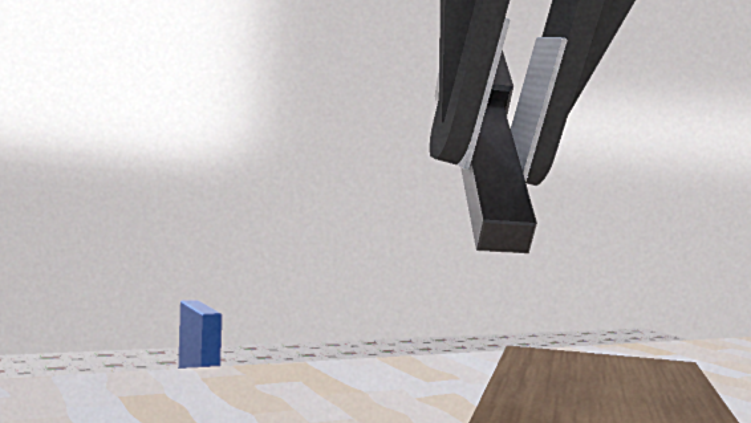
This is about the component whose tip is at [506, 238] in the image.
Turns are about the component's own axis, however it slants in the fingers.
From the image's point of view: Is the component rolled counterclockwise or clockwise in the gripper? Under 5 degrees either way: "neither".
Counterclockwise
